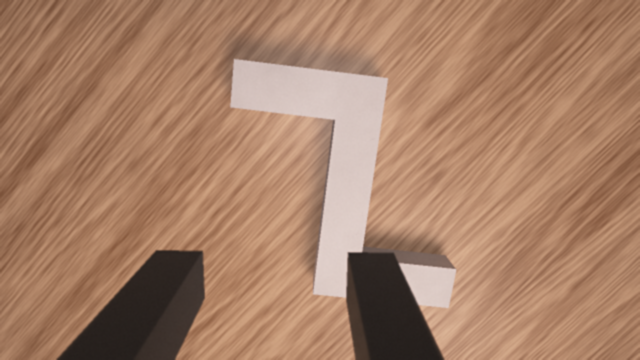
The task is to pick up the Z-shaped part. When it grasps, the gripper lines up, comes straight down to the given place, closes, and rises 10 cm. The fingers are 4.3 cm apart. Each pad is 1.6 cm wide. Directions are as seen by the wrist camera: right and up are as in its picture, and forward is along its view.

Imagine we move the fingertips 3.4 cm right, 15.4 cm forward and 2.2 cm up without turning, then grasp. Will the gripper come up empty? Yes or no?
No
